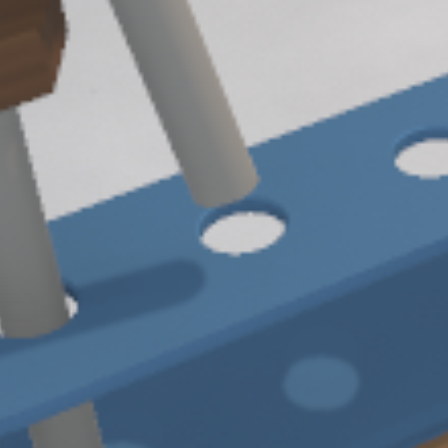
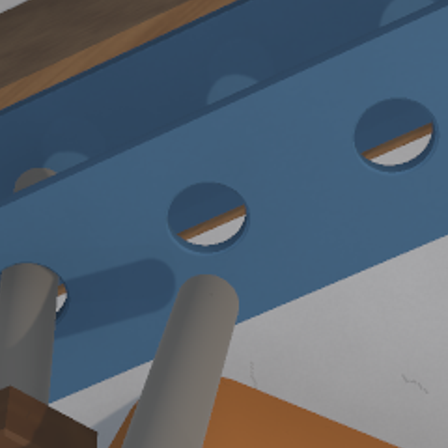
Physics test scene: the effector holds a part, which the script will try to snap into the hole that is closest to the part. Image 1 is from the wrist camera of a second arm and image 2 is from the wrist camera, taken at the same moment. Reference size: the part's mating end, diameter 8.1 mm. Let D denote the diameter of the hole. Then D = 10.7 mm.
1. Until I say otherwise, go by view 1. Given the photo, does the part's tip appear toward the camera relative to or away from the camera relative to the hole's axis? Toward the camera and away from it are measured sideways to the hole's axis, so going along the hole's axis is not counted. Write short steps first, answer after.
View 1: tip at (225, 187), hole at (241, 224)
View 2: tip at (207, 303), hole at (207, 219)
Let g be the gap along the axis, d the offset away from view 1's camera, and s the offset to the right in view 1
s ≈ -1.1 mm
In view 1 it looks 4.6 mm out along the axis: 0.79 g + 0.62 d = 4.6
In view 2 it looks 10.5 mm out along the axis: 0.5 g - 0.86 d - 0.01 s = 10.5
Solving: g = 10.6 mm, d = -6.1 mm
So: Toward
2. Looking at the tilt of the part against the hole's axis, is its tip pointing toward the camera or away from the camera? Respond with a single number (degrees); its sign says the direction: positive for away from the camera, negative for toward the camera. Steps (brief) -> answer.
If it were straight, the part would be seen about 53° from end-on
It's seen about 61° from end-on
Its back end leans 61 - 53 = 8° away from the camera, so its tip points toward the camera
So: -8
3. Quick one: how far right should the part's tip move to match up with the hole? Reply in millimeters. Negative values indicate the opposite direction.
1.1
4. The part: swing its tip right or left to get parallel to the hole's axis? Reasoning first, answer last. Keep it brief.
Tip at (225, 187)
20 mm back along its center line: (167, 45)
If it were straight, that would be at (201, 49)
The difference has a component of 33.0 px left
At about 9.03 px/mm, that's 33.0 / 9.03 = 3.7 mm
Its back end leans asin(3.7 / 20) = 11° that way, so its tip points right
So: Left
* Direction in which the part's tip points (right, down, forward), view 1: [0.19, 0.79, 0.58]
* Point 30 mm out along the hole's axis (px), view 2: (221, 353)
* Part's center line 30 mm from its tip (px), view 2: (168, 428)
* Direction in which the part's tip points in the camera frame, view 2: [0.20, -0.24, 0.95]
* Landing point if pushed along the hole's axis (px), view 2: (203, 259)
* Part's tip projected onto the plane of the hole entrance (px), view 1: (238, 255)
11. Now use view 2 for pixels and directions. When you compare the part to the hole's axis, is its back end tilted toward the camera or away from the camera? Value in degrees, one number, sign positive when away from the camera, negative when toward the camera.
-8
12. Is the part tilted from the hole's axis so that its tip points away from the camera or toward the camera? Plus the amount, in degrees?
Away, 8°
